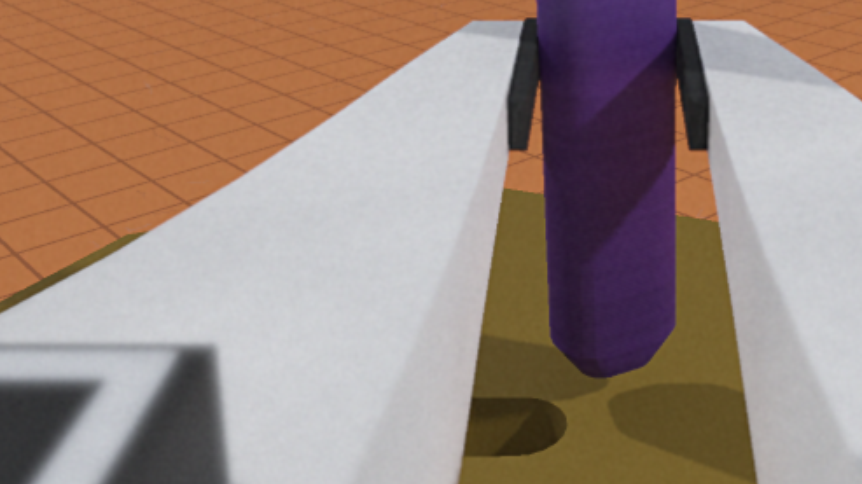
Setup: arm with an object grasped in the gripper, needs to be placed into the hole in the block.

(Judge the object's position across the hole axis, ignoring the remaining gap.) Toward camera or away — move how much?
4.8 mm toward the camera.
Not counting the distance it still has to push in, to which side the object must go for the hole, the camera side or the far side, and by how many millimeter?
To the camera side, 4.8 mm.
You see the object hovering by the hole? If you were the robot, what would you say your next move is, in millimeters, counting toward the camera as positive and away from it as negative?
+4.8 mm
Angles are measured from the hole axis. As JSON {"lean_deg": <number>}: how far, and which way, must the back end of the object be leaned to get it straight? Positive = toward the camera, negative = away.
{"lean_deg": -6}
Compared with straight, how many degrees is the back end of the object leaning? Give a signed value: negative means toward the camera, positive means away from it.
-6°
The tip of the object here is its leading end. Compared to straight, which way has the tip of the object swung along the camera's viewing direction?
Away from the camera
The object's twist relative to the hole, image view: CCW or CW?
CCW
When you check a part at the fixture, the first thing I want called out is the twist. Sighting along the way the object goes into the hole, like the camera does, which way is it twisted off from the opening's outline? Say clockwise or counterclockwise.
counterclockwise
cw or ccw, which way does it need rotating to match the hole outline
cw
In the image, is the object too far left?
No
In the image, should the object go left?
Yes
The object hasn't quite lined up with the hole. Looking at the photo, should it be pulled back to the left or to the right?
It should be pulled back to the left.
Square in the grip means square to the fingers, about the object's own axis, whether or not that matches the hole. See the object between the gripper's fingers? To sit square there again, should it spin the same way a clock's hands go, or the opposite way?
It should spin the same way as a clock's hands, by 25°.
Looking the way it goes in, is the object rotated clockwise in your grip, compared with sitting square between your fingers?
No
